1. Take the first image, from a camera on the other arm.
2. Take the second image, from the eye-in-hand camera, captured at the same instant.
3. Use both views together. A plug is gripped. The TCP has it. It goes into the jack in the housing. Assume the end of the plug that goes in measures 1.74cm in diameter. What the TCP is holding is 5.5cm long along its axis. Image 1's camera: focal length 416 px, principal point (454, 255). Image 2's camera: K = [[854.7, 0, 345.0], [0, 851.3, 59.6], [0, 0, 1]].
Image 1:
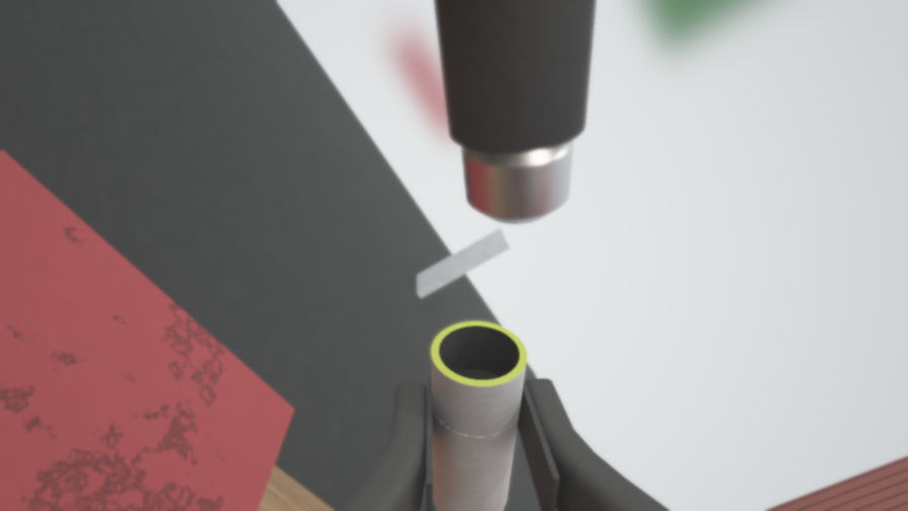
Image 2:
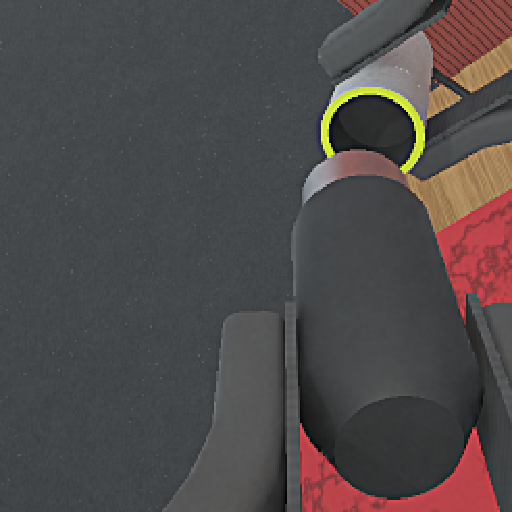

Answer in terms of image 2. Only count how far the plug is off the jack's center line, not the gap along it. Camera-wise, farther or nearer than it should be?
Nearer

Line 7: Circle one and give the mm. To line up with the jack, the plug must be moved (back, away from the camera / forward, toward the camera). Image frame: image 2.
Back, away from the camera, 6.1 mm

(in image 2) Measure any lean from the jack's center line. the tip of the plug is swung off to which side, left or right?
left

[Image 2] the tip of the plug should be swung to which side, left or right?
right

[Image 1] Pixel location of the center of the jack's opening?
(479, 350)

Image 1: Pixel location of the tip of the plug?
(517, 204)

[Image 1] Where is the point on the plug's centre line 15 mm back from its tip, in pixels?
(515, 119)

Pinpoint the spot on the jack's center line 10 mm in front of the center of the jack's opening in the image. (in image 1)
(481, 314)

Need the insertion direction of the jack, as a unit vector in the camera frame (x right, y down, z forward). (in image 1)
[-0.03, 0.88, 0.47]

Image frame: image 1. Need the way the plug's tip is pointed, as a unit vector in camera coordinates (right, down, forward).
[0.11, 0.79, 0.60]

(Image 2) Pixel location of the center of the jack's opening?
(371, 135)

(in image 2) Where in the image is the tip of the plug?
(354, 191)

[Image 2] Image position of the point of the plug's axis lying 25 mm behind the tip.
(370, 280)

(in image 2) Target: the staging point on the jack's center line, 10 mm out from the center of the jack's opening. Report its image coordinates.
(366, 156)

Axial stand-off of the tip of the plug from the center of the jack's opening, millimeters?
36.4 mm

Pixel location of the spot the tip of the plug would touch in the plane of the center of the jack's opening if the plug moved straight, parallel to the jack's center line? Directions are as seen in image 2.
(377, 108)

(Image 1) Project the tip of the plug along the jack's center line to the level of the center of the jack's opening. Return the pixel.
(500, 364)

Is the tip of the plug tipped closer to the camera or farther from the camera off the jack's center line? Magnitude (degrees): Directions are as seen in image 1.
10 deg farther

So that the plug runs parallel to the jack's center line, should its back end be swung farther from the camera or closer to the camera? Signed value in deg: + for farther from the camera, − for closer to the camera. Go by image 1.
10

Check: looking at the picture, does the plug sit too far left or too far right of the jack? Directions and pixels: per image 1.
Too far right

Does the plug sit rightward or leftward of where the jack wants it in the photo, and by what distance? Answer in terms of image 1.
Rightward, 4.9 mm
